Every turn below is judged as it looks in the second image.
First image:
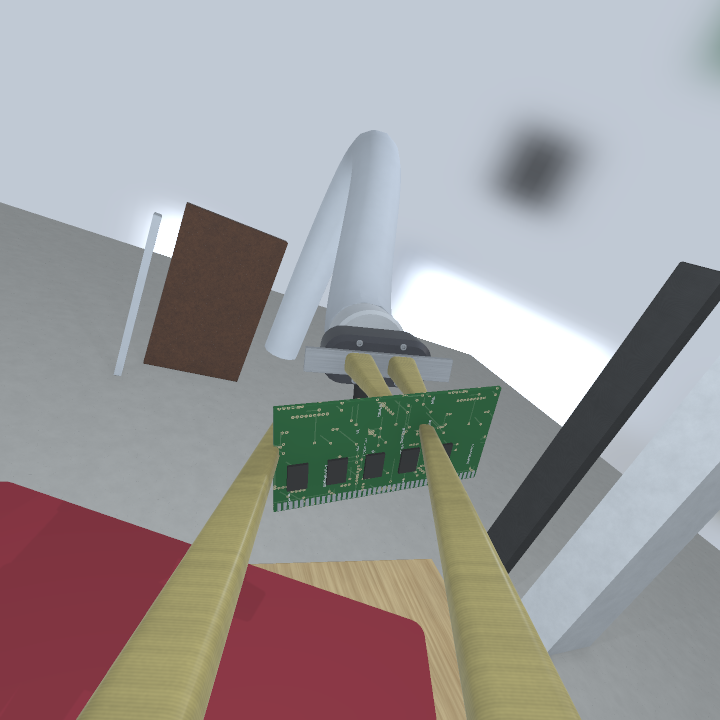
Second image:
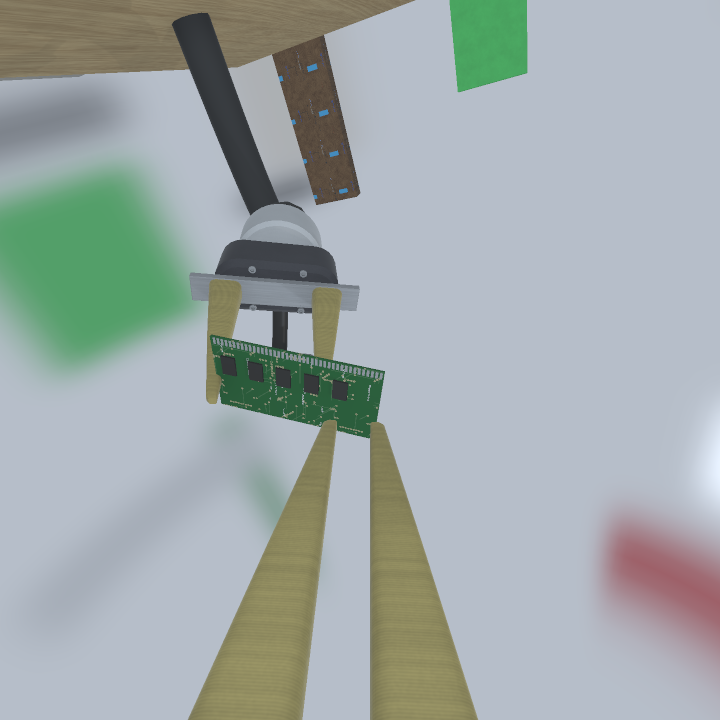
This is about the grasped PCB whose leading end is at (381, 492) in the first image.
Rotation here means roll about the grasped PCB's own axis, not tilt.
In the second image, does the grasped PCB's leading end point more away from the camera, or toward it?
toward
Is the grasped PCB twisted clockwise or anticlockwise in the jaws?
clockwise
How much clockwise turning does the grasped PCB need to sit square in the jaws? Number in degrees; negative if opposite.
-19.4
